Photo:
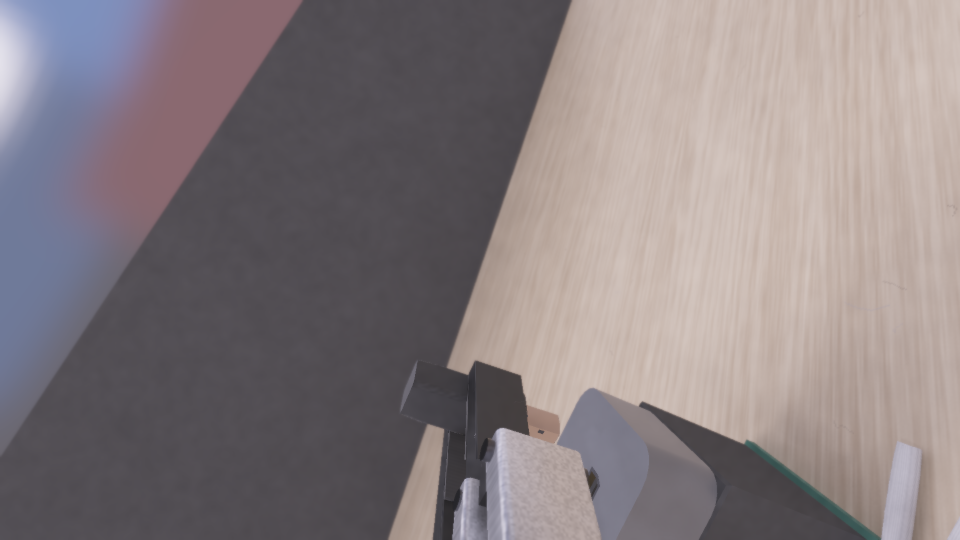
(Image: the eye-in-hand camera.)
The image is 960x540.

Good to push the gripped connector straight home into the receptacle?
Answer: No. Tilt the gripped connector's tail end 3° toward the top of the picture and 2° toward the viewer, pivoting on its tip. Turn it 19° anticlockwise, as seen from its tail end. Shift the gripped connector 11.6 mm toward the bottom of the picture and 12.6 mm away from the viewer. Then guide it straight in.
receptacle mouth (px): (589, 487)
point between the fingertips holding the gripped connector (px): (482, 399)
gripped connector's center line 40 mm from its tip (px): (429, 393)
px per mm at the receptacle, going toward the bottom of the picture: 3.2
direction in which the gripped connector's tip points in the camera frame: [0.93, 0.34, 0.17]
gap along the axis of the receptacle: 23.1 mm
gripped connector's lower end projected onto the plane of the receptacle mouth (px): (619, 458)
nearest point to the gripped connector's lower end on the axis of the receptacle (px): (527, 464)
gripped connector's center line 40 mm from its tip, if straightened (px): (433, 385)
